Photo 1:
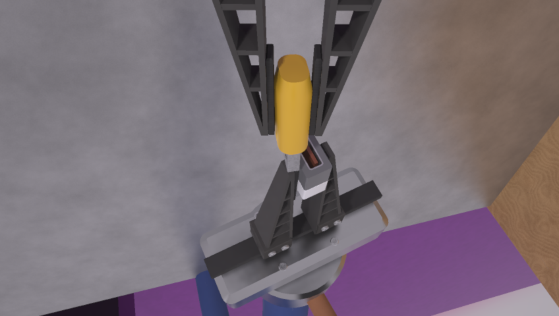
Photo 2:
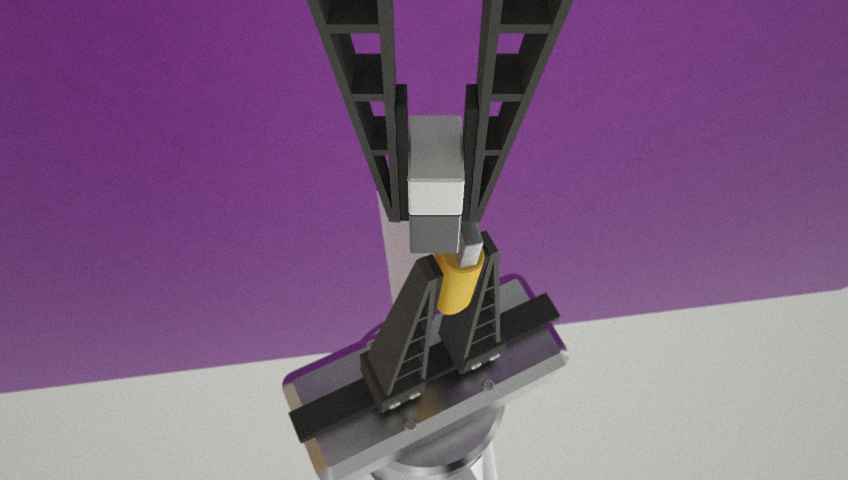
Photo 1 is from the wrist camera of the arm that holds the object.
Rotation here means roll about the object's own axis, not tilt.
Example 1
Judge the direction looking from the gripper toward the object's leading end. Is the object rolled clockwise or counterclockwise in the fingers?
counterclockwise
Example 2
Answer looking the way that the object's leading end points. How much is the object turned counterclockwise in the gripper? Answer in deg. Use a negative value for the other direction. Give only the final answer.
11
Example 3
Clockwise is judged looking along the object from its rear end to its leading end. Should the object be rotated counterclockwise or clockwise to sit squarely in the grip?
clockwise
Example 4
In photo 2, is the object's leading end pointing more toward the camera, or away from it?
toward
